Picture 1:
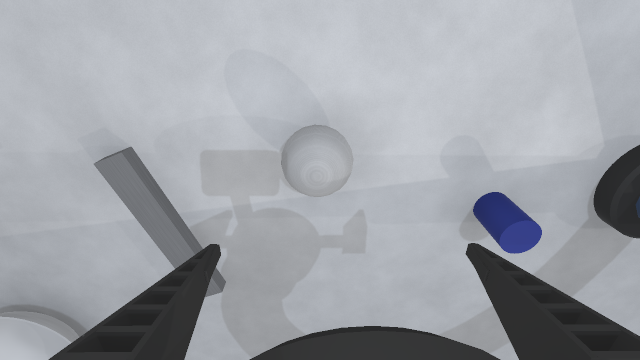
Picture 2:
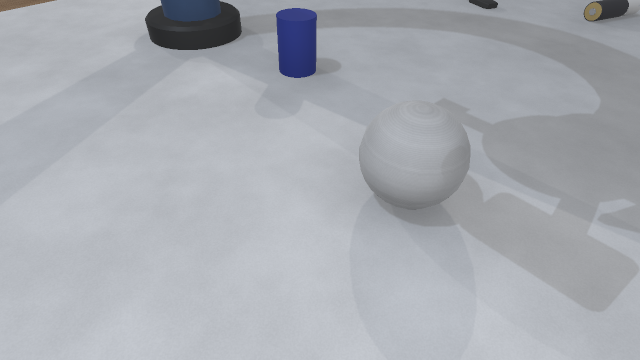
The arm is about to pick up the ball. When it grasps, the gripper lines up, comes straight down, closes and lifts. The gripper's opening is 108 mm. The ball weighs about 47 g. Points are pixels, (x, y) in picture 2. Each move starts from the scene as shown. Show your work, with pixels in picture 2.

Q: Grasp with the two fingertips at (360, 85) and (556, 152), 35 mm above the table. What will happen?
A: Way in: clear.
Between the pads: nothing. They close 4 mm to the side of it.
Answer: The fingers miss it, and close on air.

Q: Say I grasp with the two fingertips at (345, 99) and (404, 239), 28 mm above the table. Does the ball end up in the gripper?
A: Way in: clear.
The fingers overlap it by 16 mm from their tips.
They meet a corner or a slope.
That's too steep for friction to hold.
Answer: No

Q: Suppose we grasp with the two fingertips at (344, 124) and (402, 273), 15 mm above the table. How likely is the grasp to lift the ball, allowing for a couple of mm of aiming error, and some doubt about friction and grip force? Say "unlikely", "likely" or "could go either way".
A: Way in: clear.
The fingers overlap it by 28 mm from their tips.
They only catch its edge, so the first finger pushes it aside.
Answer: unlikely
